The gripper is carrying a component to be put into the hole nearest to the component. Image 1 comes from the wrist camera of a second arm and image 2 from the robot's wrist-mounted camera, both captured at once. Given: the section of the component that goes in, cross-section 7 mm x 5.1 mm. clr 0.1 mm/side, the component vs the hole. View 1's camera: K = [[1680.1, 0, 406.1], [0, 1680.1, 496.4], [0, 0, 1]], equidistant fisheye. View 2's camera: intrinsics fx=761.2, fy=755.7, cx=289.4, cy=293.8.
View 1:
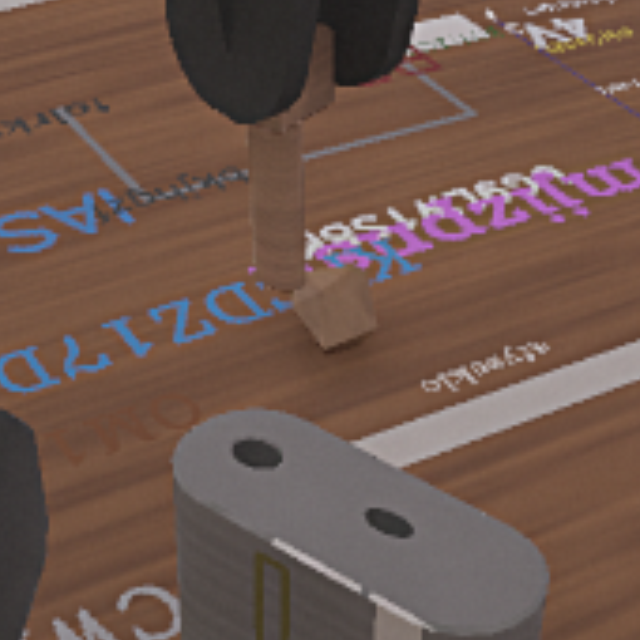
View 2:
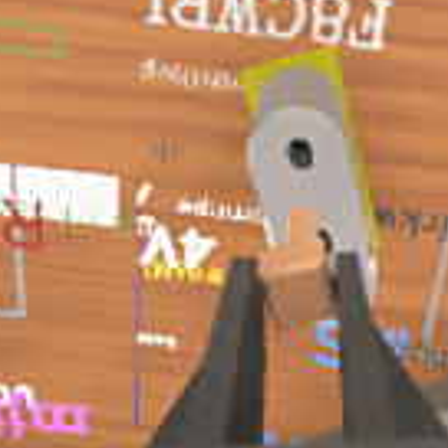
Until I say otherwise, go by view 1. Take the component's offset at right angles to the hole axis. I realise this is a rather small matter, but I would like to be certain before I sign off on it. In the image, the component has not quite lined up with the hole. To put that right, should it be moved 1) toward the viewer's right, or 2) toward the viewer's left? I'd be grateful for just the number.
2
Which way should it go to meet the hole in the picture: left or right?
Left
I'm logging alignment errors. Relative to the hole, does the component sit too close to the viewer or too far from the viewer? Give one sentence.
It sits too close to the viewer.
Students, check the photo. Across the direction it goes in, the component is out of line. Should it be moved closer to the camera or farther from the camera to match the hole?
Farther
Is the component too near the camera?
Yes
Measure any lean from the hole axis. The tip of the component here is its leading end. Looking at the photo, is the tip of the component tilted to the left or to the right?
To the right.
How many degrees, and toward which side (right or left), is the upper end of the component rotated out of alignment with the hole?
2.6° to the left
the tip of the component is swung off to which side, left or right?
right
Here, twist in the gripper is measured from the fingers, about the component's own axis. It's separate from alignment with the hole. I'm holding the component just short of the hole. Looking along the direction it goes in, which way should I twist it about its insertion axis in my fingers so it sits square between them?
Clockwise
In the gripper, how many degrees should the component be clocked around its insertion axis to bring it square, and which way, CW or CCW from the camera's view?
11.3° CW
